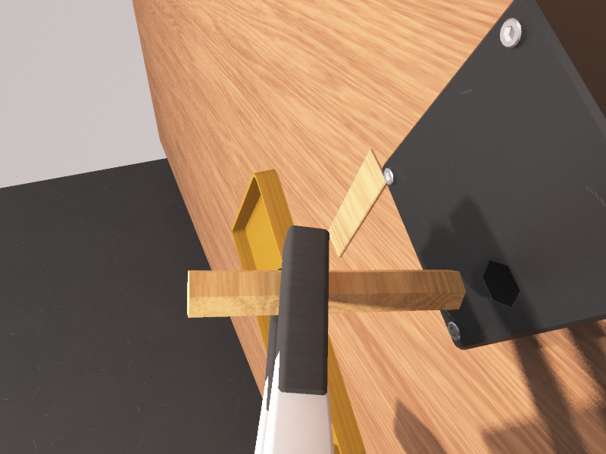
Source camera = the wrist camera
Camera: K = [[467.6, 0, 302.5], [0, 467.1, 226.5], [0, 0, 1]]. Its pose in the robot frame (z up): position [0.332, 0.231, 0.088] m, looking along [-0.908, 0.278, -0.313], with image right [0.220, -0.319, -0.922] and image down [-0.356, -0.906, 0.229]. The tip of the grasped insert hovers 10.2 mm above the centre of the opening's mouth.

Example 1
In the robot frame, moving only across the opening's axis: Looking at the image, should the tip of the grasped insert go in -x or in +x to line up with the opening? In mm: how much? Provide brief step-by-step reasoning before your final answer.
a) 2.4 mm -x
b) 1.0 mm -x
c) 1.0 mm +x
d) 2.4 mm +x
Move down in the image ≈ 2.1 mm, along [-0.05, -1.00, 0.00]
Move away from the camera ≈ -2.5 mm, along [-1.00, 0.05, 0.00]
x: 2.1 × -0.05 + -2.5 × -1.0 = 2.4 mm
Answer: d
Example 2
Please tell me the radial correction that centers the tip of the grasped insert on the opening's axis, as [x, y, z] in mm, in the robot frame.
[2.4, -2.2, 0.0]
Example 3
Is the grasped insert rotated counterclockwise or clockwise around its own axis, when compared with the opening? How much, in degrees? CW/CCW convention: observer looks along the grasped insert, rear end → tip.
9 deg counterclockwise
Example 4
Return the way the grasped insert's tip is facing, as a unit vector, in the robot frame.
[-0.05, -0.25, -0.97]
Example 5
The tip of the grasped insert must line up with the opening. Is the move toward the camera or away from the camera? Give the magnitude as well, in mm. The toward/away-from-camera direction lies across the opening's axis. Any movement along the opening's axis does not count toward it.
2.5 mm toward
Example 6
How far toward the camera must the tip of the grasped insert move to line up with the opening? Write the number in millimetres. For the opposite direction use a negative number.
2.5
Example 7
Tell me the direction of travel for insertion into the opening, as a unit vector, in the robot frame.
[0.00, 0.00, -1.00]
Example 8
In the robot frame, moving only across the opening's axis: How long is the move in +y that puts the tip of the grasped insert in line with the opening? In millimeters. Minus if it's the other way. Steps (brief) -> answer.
Move down in the image ≈ 2.1 mm, along [-0.05, -1.00, 0.00]
Move away from the camera ≈ -2.5 mm, along [-1.00, 0.05, 0.00]
y: 2.1 × -1.0 + -2.5 × 0.05 = -2.2 mm
Answer: -2.2
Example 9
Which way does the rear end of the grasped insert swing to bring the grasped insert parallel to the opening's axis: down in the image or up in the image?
down
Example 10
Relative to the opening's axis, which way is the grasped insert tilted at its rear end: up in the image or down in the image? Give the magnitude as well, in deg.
15 deg up
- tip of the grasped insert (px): (452, 289)
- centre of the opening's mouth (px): (499, 283)
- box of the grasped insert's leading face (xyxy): [441, 269, 465, 309]
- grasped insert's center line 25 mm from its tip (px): (347, 290)
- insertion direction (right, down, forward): [0.92, -0.23, 0.31]
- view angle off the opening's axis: 52 deg
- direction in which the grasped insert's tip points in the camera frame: [0.96, 0.02, 0.28]
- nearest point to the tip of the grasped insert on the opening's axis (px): (462, 296)
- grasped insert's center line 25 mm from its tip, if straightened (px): (352, 322)
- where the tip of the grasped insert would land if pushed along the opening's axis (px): (489, 277)
